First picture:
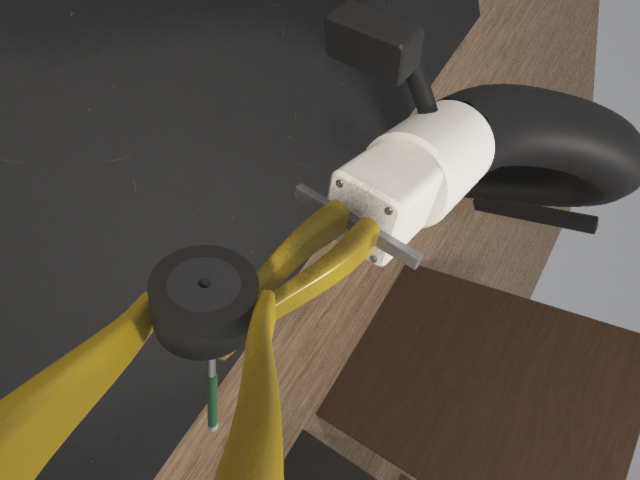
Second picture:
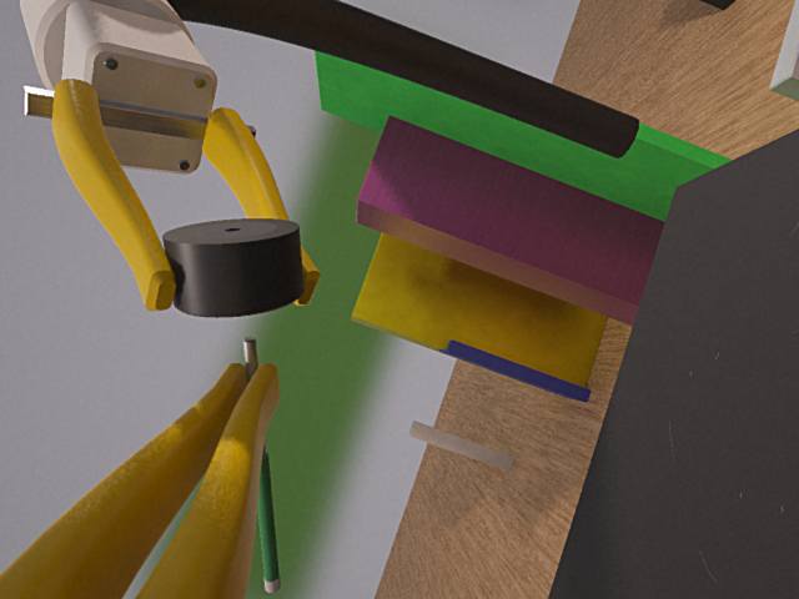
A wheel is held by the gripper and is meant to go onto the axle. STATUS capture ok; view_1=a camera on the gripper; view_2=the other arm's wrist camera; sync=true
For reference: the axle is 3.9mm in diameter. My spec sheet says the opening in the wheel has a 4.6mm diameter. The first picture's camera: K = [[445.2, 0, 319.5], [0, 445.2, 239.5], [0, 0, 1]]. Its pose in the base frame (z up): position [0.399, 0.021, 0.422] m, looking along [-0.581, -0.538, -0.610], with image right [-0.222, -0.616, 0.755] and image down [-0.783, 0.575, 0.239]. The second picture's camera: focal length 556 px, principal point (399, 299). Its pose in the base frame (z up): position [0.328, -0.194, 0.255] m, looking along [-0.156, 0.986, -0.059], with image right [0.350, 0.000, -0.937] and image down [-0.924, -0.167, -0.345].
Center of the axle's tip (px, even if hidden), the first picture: (210, 322)
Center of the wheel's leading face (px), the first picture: (205, 317)
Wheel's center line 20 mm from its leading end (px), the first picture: (204, 284)
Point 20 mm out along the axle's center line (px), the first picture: (210, 291)
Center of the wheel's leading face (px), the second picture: (240, 297)
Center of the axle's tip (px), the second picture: (249, 338)
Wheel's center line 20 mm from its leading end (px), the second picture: (233, 232)
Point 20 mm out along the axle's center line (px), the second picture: (243, 274)
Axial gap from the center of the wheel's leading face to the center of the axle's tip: 11.3 mm
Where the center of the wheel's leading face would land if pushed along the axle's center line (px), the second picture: (244, 331)
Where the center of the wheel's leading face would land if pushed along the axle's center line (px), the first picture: (205, 335)

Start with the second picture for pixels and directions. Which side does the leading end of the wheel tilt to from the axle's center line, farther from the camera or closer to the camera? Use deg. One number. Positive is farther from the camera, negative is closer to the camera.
-1

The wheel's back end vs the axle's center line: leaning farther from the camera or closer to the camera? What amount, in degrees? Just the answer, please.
Farther, 1°

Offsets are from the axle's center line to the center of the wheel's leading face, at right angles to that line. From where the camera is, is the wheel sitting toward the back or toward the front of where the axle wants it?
back

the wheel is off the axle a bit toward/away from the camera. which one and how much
away, 6.1 mm

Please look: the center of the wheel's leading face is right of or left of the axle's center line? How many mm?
Left, 1.3 mm

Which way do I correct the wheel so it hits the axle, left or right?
right

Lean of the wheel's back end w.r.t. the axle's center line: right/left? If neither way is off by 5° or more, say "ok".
ok

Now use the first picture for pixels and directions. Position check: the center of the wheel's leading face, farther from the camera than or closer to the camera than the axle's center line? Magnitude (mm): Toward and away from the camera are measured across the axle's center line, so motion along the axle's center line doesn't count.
Closer, 5.8 mm

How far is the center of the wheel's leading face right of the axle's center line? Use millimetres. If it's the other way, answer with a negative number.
-2.2

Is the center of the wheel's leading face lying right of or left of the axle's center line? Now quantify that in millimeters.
Left, 2.2 mm
